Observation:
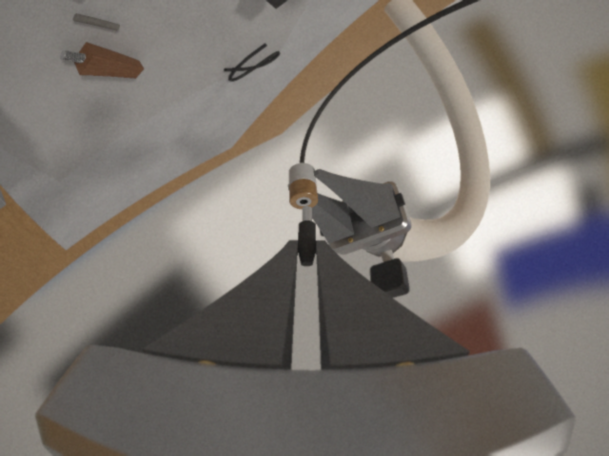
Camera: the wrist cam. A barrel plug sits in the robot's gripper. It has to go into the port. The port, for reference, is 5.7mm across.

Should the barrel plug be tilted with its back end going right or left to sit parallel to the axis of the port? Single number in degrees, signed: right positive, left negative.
3.5
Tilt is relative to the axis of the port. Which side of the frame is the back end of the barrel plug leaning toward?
Left
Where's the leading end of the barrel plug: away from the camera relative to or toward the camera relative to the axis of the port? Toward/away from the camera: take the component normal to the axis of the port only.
toward
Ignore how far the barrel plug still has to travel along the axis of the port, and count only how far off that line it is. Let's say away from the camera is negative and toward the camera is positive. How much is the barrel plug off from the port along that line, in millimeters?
+24 mm
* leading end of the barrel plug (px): (307, 207)
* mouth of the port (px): (303, 201)
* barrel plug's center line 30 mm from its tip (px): (306, 257)
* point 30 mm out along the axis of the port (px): (306, 241)
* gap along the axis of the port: 22 mm
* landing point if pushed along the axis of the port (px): (305, 178)
